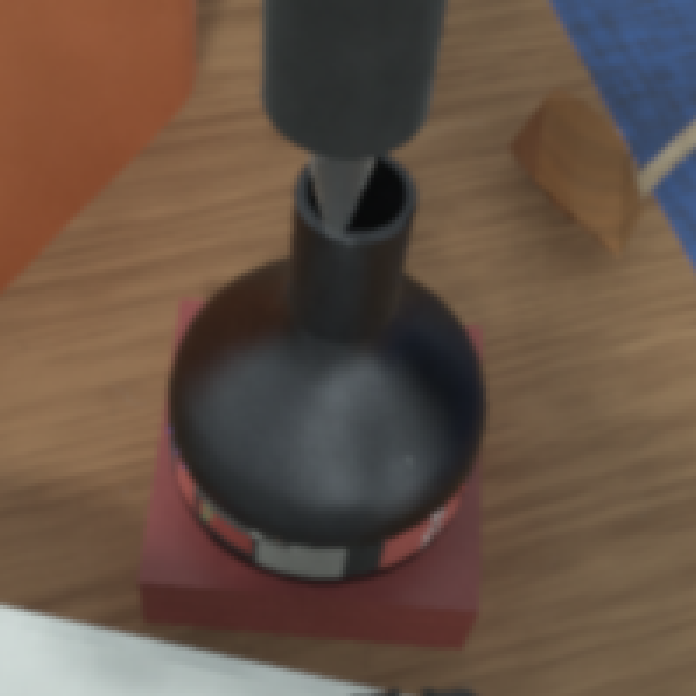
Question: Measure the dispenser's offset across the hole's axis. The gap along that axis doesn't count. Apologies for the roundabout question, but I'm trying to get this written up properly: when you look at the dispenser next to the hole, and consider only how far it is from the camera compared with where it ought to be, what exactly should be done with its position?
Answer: Move it farther from the camera

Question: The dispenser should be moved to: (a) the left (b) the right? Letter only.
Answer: b

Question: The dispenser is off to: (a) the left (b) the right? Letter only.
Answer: a

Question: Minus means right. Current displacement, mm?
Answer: 2 mm
